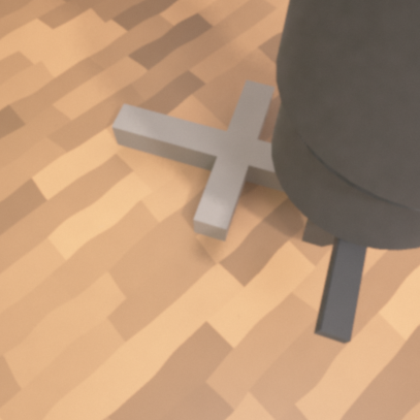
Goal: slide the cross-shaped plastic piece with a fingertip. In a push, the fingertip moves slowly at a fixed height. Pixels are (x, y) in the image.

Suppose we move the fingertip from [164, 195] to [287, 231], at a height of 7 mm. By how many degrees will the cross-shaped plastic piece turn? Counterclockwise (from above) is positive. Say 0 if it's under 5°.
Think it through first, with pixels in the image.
In the image, it goes mostly right.
The center of mass is at [236, 156].
The push's line passes below the center of mass.
Pushing right, below the center of mass, turns it counterclockwise.
Answer: 42
